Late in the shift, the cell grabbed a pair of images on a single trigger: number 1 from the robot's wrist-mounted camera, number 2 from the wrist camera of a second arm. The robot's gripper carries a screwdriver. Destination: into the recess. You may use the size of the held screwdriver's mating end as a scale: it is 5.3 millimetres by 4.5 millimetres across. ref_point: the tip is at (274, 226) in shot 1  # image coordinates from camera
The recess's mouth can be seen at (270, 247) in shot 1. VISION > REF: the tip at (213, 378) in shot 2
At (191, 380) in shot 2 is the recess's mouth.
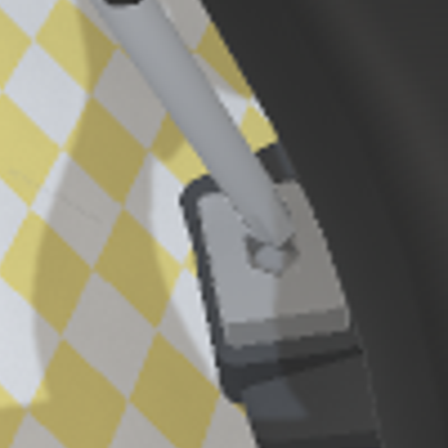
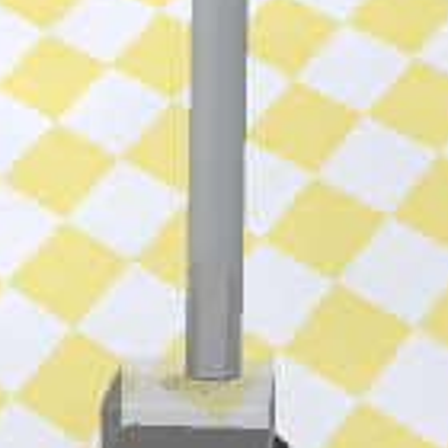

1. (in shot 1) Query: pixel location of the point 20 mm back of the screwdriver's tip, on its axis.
(226, 155)
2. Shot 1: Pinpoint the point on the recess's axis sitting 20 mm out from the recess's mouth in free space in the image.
(263, 169)
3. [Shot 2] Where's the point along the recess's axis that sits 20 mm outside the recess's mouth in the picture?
(190, 171)
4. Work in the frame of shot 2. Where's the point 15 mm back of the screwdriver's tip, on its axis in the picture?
(215, 217)
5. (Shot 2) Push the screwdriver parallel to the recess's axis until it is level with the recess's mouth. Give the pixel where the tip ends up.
(213, 384)
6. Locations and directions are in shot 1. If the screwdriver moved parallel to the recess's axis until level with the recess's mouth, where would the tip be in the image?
(274, 228)
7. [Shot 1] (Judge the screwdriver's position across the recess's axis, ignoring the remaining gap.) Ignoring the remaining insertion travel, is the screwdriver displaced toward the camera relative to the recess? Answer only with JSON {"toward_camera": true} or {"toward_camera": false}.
{"toward_camera": false}
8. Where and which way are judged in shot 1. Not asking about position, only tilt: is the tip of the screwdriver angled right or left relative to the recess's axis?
Right
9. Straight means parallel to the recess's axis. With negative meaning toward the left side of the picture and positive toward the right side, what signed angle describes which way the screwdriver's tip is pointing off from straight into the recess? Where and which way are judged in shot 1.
+13°
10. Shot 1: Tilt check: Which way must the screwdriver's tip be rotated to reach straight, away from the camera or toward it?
The tip must be rotated 2° toward the camera.
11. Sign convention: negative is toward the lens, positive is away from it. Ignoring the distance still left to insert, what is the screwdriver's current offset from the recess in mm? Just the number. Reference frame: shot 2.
-1.1
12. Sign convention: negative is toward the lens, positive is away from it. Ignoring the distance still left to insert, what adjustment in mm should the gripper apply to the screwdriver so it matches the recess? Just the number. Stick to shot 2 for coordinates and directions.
1.1
